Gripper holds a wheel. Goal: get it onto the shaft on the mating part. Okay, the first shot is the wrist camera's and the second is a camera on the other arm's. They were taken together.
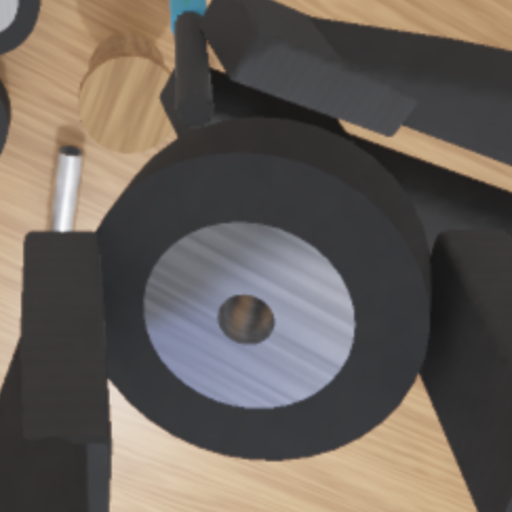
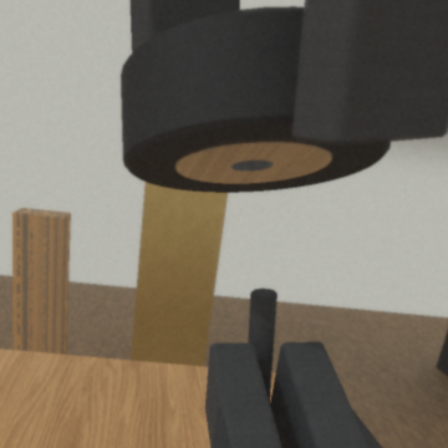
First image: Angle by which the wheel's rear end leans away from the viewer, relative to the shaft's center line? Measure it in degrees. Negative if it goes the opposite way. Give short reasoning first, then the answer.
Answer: Leading end at [263, 270]
10 mm back along its center line: [251, 304]
If it were straight, that would be at [270, 315]
The difference has a component of 10.2 px toward the viewer
At about 6.08 px/mm, that's 10.2 / 6.08 = 1.7 mm
Its rear end leans asin(1.7 / 10) = 10° that way, so its leading end points away from the viewer
Answer: -10
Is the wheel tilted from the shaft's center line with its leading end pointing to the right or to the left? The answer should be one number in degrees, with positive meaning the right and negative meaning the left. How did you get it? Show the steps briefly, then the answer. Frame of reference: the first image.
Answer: Leading end at [263, 270]
10 mm back along its center line: [251, 304]
If it were straight, that would be at [270, 315]
The difference has a component of 17.7 px to the left
At about 7.78 px/mm, that's 17.7 / 7.78 = 2.3 mm
Its rear end leans asin(2.3 / 10) = 13° that way, so its leading end points to the right
Answer: +13
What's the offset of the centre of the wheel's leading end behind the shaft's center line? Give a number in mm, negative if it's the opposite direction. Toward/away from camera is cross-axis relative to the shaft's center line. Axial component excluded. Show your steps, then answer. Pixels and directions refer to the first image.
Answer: The first image: leading end at [263, 270], shaft at [195, 112]
The second image: leading end at [252, 165], shaft at [264, 290]
Let g be the gap along the axis, d the offset away from the first image's camera, and s the offset to the right in the first image
s ≈ 7.3 mm
In the first image it looks 22.2 mm out along the axis: 0.43 g + 0.9 d - 0.05 s = 22.2
In the second image it looks 21.0 mm out along the axis: 0.97 g - 0.18 d - 0.16 s = 21.0
Solving: g = 25.3 mm, d = 13.0 mm
Answer: +13.0
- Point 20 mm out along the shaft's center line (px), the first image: [199, 177]
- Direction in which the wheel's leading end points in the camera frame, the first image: [0.28, -0.48, 0.83]
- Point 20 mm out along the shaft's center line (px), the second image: [270, 191]
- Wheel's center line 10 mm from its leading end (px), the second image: [252, 103]
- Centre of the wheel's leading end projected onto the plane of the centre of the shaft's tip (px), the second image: [245, 309]
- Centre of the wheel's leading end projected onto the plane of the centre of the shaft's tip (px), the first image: [249, 179]
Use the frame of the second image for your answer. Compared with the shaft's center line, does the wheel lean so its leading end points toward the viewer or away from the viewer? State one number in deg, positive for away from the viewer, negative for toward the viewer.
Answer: -16
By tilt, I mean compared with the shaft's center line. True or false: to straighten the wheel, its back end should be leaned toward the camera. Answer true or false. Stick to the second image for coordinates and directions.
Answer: true
